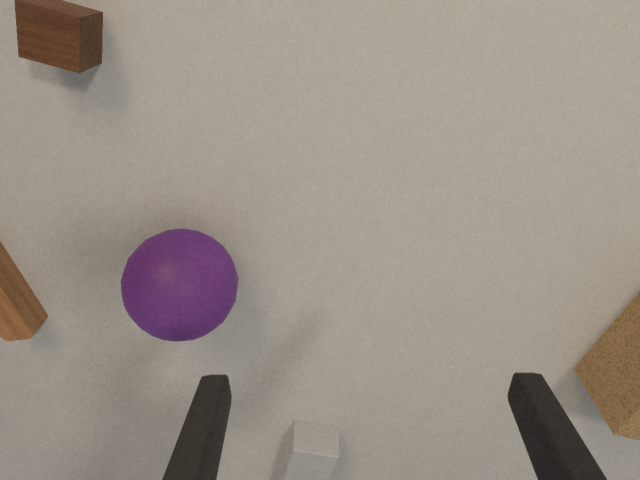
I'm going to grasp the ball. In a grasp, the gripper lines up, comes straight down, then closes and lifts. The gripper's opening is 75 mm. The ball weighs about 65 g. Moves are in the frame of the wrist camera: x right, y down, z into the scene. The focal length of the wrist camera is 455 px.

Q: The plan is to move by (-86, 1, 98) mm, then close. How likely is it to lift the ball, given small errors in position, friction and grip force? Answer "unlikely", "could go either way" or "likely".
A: unlikely

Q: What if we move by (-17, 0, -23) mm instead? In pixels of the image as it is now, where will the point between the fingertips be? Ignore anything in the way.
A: (300, 419)

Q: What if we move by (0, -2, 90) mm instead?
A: (348, 320)

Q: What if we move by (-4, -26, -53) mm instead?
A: (381, 327)

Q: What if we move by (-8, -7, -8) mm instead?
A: (339, 368)

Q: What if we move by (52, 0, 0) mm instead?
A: (562, 385)

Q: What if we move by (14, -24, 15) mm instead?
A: (411, 291)
